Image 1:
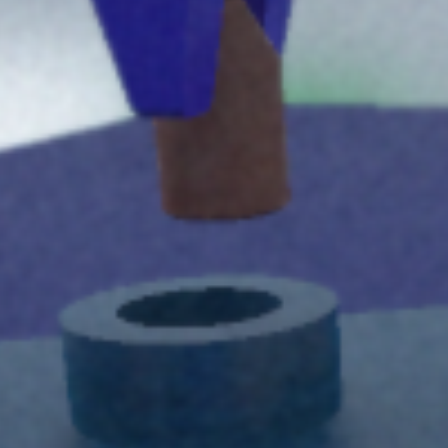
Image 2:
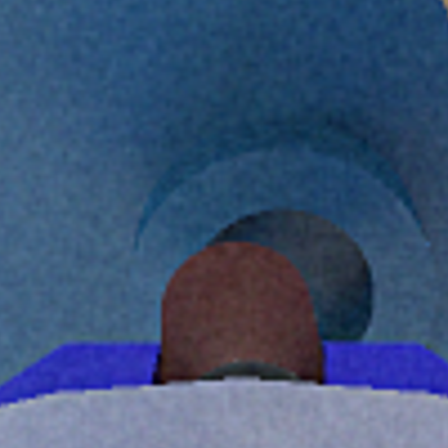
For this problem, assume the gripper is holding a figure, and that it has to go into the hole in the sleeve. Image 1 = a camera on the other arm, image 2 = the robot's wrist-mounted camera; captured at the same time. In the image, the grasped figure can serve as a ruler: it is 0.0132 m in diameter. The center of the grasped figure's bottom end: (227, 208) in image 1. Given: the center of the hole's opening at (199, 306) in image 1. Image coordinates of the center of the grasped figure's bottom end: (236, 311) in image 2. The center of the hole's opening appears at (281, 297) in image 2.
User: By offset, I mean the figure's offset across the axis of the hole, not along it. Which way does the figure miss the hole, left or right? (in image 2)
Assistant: left

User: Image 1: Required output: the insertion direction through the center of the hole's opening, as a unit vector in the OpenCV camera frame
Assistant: [0.05, 0.93, 0.38]

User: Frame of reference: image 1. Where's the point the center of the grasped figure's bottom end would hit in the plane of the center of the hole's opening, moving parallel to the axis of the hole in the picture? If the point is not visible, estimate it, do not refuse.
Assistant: (233, 297)

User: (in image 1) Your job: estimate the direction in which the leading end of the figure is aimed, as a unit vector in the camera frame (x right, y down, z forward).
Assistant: [0.06, 0.91, 0.41]

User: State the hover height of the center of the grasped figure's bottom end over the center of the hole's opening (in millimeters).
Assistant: 9.3 mm

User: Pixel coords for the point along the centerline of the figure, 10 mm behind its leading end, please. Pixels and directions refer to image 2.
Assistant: (240, 357)

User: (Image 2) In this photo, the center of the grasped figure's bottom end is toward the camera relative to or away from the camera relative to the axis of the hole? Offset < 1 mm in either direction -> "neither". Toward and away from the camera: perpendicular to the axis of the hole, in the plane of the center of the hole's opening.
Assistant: toward

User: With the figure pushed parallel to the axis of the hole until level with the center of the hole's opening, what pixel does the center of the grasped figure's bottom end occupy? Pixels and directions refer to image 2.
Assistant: (236, 274)

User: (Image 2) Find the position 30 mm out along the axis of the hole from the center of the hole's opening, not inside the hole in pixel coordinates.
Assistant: (290, 440)

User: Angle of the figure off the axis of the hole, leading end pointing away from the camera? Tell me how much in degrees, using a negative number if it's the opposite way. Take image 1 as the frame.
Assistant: 2
